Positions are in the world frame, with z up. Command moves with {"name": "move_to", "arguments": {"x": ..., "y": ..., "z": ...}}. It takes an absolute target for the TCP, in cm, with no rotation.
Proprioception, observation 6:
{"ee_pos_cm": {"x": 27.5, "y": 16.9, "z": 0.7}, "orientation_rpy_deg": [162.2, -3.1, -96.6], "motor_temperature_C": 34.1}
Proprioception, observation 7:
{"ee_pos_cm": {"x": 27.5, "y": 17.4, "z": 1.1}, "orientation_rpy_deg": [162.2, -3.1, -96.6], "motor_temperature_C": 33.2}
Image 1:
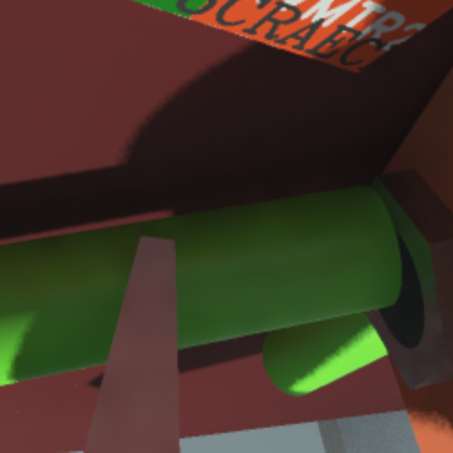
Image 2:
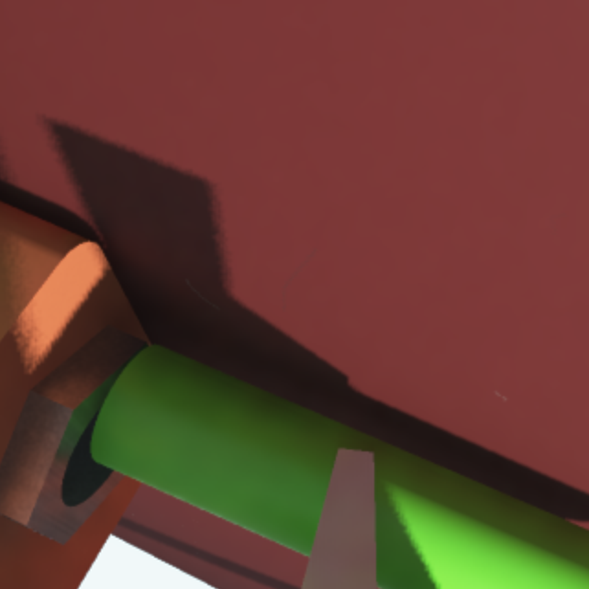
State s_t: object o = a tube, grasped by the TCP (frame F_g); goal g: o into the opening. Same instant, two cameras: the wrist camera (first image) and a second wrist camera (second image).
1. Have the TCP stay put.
{"name": "move_to", "arguments": {"x": 27.5, "y": 17.4, "z": 1.1}}

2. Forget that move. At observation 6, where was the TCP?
{"x": 27.5, "y": 16.9, "z": 0.7}
